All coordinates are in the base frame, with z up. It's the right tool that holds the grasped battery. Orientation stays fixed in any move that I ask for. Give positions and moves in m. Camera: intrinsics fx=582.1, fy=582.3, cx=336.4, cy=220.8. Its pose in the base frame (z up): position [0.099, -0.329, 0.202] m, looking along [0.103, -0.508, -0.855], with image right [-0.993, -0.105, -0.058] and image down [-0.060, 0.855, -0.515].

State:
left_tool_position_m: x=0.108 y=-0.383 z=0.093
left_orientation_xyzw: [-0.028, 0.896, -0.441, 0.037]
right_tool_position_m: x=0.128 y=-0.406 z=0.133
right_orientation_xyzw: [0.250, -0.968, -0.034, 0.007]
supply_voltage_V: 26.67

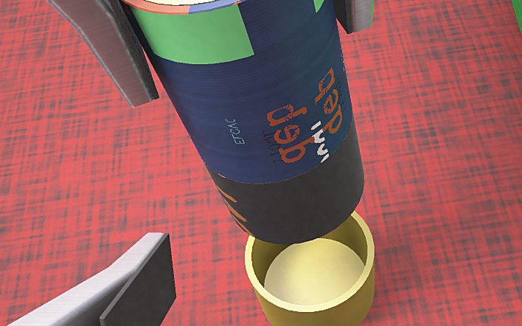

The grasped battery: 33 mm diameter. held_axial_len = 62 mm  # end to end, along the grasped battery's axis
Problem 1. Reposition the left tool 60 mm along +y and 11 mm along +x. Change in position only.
x=0.011 y=0.060 z=0.000
